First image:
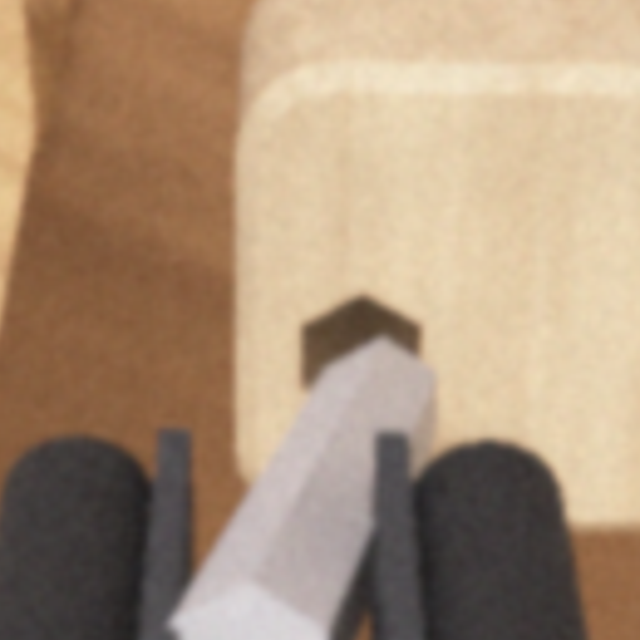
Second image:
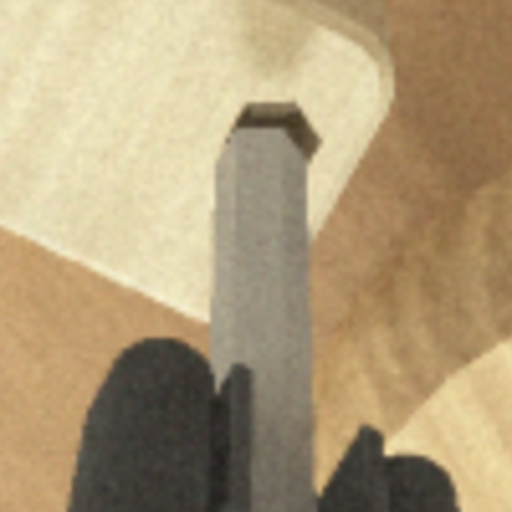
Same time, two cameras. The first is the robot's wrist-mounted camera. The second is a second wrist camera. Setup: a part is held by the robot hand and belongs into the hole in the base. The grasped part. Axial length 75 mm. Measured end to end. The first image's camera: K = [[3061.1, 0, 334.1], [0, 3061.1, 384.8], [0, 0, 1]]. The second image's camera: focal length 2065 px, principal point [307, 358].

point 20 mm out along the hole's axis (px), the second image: [271, 204]

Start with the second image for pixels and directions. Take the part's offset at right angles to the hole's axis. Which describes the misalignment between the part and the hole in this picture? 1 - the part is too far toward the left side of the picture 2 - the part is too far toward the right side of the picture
1

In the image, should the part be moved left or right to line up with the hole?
Right
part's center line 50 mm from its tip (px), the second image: [260, 465]
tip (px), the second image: [260, 161]

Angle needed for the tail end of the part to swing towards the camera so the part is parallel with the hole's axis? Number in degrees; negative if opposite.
+15
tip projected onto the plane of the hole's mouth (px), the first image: [379, 358]
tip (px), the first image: [381, 401]
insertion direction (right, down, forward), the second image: [-0.01, -0.42, 0.91]
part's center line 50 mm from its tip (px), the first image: [303, 559]
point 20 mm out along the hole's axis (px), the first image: [366, 466]

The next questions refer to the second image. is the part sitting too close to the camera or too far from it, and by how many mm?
too close to the camera, 0.7 mm

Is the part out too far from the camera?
No
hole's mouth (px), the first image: [361, 357]
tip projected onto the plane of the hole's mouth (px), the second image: [261, 137]
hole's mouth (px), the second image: [272, 143]

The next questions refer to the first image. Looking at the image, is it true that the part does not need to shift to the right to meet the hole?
Yes

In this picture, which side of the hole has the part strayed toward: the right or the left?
It has strayed toward the right.

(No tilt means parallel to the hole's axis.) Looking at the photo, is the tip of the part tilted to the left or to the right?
To the right.

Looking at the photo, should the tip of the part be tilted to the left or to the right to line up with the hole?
To the left.
